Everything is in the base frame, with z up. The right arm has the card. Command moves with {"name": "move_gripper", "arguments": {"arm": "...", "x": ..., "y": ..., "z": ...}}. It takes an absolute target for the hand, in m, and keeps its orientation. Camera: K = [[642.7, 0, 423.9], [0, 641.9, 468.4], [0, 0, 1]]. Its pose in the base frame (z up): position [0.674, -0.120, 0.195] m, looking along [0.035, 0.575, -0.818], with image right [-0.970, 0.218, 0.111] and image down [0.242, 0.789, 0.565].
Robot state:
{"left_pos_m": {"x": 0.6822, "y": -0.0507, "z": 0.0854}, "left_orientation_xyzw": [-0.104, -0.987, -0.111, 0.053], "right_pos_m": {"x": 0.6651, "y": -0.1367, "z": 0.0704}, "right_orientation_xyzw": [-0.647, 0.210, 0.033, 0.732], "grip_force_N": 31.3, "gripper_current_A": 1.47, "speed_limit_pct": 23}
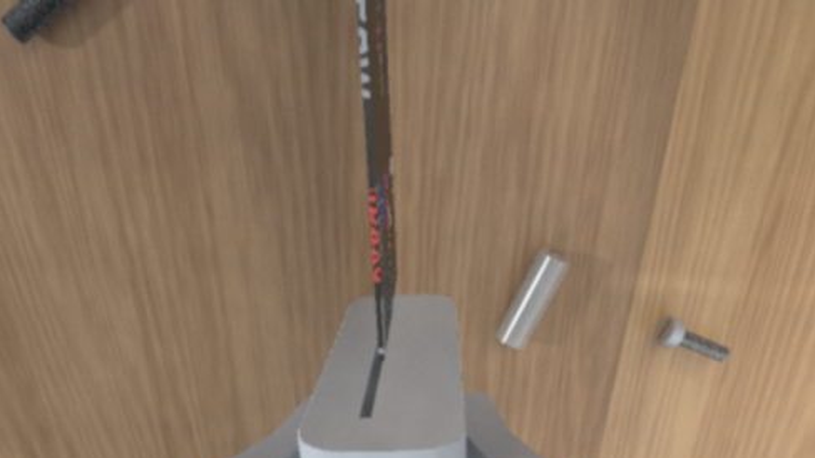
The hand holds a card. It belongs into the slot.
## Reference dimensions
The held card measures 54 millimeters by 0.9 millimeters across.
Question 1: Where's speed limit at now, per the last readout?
23%
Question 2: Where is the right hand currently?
{"x": 0.6651, "y": -0.1367, "z": 0.0704}
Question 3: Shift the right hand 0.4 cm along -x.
{"name": "move_gripper", "arguments": {"arm": "right", "x": 0.6611, "y": -0.1367, "z": 0.0704}}
